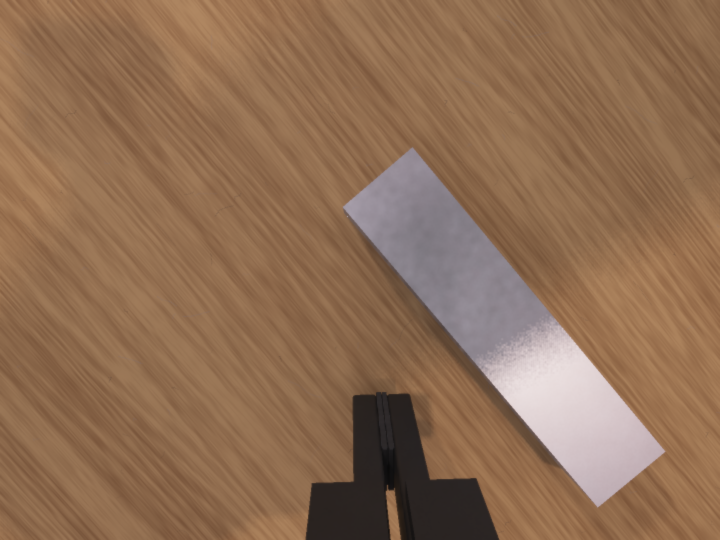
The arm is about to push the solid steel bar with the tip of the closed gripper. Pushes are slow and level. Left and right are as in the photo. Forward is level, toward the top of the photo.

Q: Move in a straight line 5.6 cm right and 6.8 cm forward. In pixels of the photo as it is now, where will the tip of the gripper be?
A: (527, 236)

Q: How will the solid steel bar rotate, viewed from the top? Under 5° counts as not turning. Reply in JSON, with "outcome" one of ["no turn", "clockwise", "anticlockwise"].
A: {"outcome": "clockwise"}
